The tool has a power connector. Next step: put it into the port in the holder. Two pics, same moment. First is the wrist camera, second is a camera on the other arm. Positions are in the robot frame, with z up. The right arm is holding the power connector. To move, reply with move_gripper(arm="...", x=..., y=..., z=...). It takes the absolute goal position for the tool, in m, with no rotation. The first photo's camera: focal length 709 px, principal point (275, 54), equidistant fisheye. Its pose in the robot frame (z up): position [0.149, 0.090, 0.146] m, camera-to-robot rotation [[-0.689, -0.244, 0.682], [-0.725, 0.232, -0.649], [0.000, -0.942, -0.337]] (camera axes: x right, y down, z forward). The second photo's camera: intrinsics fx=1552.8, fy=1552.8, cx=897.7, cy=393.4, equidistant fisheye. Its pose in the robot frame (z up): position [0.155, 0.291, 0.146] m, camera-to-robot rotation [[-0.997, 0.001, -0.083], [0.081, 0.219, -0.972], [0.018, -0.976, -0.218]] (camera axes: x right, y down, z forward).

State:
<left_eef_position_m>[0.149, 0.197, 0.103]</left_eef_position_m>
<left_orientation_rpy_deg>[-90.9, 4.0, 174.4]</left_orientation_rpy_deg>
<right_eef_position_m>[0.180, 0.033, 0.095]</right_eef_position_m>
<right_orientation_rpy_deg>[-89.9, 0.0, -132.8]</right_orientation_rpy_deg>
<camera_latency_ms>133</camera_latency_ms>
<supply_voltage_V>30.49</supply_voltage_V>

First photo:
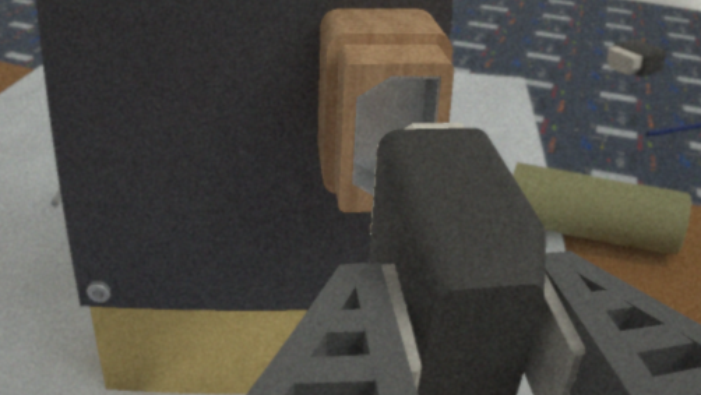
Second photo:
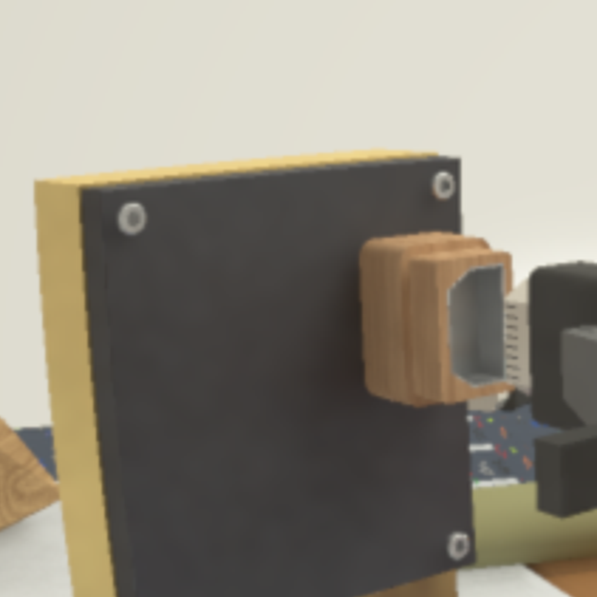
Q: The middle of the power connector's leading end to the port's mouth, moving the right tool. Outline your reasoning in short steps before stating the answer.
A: Now at [0.180, 0.033, 0.095]
Move by [0.012, -0.011, 0.000]
x: 0.180 + 0.012 = 0.192
y: 0.033 - 0.011 = 0.022
z: 0.095 + 0.000 = 0.095
=> move_gripper(arm="right", x=0.192, y=0.022, z=0.095)
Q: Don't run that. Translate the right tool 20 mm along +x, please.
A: move_gripper(arm="right", x=0.200, y=0.033, z=0.095)
